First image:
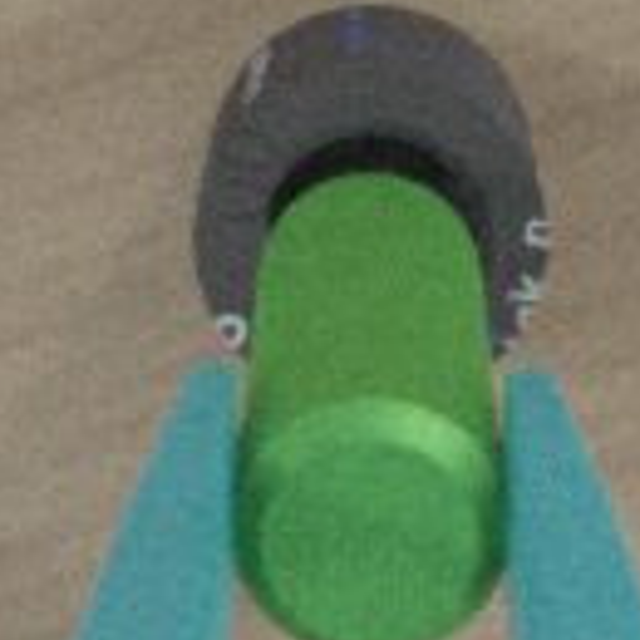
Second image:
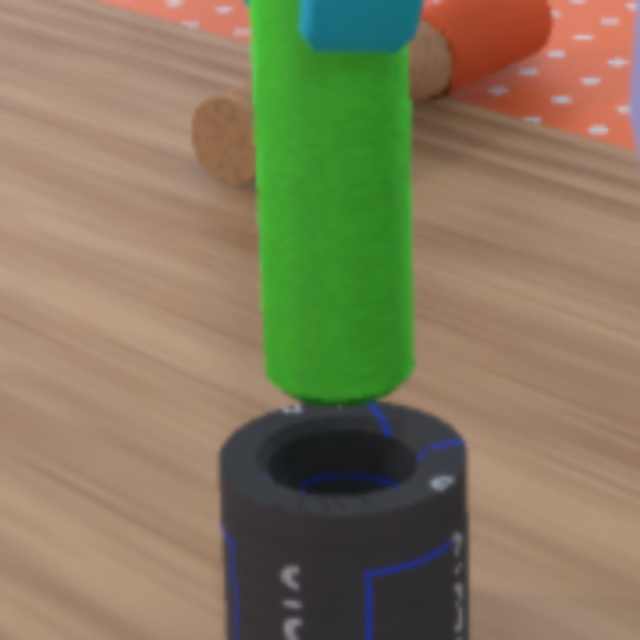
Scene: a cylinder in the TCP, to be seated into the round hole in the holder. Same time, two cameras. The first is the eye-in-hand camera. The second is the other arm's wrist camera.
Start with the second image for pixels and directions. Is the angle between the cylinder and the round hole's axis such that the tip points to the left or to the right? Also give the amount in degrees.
0 degrees
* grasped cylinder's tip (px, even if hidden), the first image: (369,274)
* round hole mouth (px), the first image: (370,243)
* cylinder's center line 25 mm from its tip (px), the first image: (369,376)
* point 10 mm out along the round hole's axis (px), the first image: (370,279)
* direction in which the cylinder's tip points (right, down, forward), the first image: [0.01, -0.35, 0.94]
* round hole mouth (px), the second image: (342,454)
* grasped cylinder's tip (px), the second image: (340,381)
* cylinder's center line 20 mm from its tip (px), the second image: (335,212)
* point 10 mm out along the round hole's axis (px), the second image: (340,372)
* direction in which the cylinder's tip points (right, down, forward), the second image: [0.03, 0.96, 0.29]
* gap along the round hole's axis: 8.9 mm
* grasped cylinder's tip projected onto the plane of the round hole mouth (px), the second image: (342,454)
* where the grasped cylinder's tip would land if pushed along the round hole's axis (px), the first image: (369,242)
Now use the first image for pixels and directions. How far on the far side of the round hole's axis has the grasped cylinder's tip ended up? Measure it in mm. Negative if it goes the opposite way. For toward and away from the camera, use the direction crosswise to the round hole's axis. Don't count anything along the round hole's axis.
-0.1
